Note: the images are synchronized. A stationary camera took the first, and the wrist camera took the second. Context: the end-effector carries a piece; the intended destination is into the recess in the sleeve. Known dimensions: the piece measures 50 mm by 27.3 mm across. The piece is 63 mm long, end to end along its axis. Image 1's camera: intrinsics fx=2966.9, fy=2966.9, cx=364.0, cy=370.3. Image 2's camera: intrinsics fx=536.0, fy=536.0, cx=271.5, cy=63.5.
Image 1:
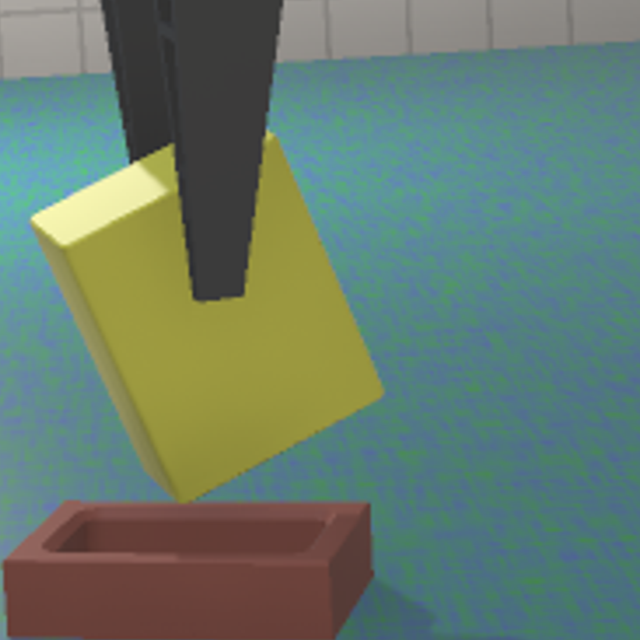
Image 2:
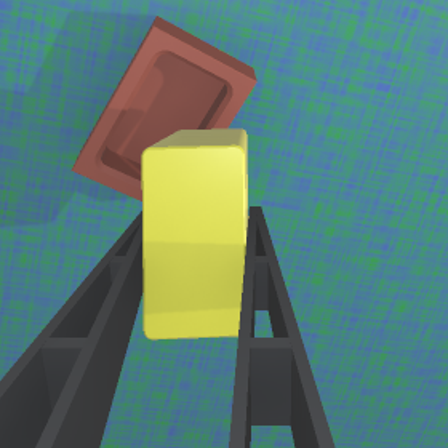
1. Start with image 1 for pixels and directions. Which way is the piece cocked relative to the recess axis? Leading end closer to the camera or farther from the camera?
Farther
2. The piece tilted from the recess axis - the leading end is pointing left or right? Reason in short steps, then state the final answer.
Leading end at (264, 432)
50 mm back along its center line: (174, 230)
If it were straight, that would be at (251, 201)
The difference has a component of 78.1 px left
At about 4.82 px/mm, that's 78.1 / 4.82 = 16.2 mm
Its back end leans asin(16.2 / 50) = 19° that way, so its leading end points right
Answer: Right
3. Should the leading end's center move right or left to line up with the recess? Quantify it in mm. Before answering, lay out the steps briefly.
Leading end at (264, 432), recess at (190, 530)
Gap along the axis ≈ 13.7 mm
Pushed straight in, it lands at (267, 494)
Its miss has a component of 79.3 px right
Scale that way ≈ 4.77 px/mm
Offset = 79.3 / 4.77 = 16.6 mm
Answer: Left, 16.6 mm
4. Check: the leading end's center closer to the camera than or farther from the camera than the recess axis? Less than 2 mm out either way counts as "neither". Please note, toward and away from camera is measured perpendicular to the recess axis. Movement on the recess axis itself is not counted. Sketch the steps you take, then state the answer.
Image 1: leading end at (264, 432), recess at (190, 530)
Image 2: leading end at (212, 195), recess at (163, 126)
Let g be the gap along the axis, d the offset away from image 1's camera, and s the offset to the right in image 1
s ≈ 16.6 mm
In image 1 it looks 19.6 mm out along the axis: 0.96 g + 0.27 d = 19.6
In image 2 it looks 22.1 mm across the axis (right is positive): 1.0 d - 0.1 s = 22.1
Solving: g = 13.7 mm, d = 23.8 mm
Answer: Farther
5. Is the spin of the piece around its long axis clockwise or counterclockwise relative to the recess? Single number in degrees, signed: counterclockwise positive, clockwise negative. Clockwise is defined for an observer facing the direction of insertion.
31
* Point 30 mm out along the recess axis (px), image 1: (181, 388)
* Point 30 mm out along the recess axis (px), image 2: (157, 165)
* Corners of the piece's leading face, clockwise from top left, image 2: (176, 131), (245, 129), (247, 259), (178, 261)
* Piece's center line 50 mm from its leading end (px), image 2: (199, 229)
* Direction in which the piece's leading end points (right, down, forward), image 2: [-0.04, 0.05, 1.00]
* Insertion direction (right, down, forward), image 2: [-0.12, -0.32, 0.94]
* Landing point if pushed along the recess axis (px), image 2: (211, 176)
